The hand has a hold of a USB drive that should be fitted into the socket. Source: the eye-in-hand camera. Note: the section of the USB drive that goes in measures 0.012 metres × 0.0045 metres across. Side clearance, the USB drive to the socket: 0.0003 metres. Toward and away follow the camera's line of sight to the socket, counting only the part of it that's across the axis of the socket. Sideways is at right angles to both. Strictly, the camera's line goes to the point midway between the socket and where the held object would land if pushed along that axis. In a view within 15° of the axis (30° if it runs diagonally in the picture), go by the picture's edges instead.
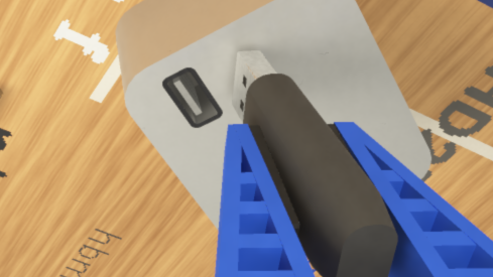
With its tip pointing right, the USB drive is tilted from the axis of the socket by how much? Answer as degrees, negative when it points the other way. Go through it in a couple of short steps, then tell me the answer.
Tip at (245, 77)
30 mm back along its center line: (308, 173)
If it were straight, that would be at (291, 185)
The difference has a component of 19.5 px right
At about 6.72 px/mm, that's 19.5 / 6.72 = 2.9 mm
Its tail end leans asin(2.9 / 30) = 6° that way, so its tip points left
Answer: -6
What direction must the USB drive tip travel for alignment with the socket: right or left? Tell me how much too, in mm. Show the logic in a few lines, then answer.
Tip at (245, 77), socket at (192, 98)
Gap along the axis ≈ 0.7 mm
Pushed straight in, it lands at (244, 75)
Its miss has a component of 56.5 px right
Scale that way ≈ 5.2 px/mm
Offset = 56.5 / 5.2 = 10.9 mm
Answer: Left, 10.9 mm
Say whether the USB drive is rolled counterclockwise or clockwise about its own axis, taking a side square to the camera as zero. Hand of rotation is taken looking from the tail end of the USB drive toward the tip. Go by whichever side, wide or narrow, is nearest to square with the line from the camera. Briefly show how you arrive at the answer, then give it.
Across its tip, its midline runs from (233, 78) to (256, 76)
Square to the camera, that would run from (235, 83) to (255, 71)
So it's rolled about 33° clockwise
Answer: Clockwise
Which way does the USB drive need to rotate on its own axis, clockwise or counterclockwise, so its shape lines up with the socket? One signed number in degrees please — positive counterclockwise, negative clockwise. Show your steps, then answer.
Across its tip, its midline runs from (233, 78) to (256, 76)
Matched to the socket, that would run from (235, 83) to (255, 71)
So it's rolled about 32° clockwise
Answer: 32
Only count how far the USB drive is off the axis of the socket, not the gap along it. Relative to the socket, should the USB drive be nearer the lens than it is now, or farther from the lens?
Farther
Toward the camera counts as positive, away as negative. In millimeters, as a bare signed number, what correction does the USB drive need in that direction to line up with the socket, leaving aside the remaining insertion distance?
-1.5
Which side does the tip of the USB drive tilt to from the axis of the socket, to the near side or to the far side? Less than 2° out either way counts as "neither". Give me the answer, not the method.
Far side
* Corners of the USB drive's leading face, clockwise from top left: (236, 50), (260, 49), (253, 103), (231, 104)
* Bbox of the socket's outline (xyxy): [166, 70, 218, 124]
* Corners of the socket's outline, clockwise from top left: (166, 82), (189, 70), (218, 113), (196, 124)
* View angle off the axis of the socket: 37°
